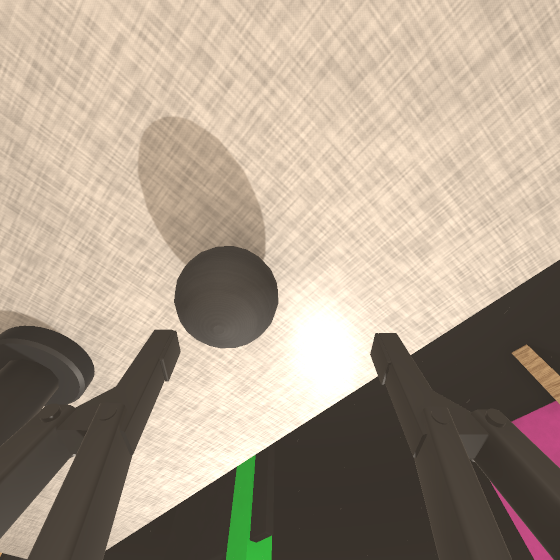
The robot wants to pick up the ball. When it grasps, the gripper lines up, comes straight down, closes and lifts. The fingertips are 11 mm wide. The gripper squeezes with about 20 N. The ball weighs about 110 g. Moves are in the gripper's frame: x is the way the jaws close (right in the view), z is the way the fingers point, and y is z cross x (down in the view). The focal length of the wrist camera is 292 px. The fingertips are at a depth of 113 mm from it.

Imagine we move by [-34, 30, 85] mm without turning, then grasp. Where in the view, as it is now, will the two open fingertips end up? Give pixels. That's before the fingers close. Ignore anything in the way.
[173, 288] and [282, 290]

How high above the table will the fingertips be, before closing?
36 mm

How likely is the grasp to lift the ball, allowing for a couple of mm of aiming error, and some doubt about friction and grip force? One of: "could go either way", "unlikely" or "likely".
likely
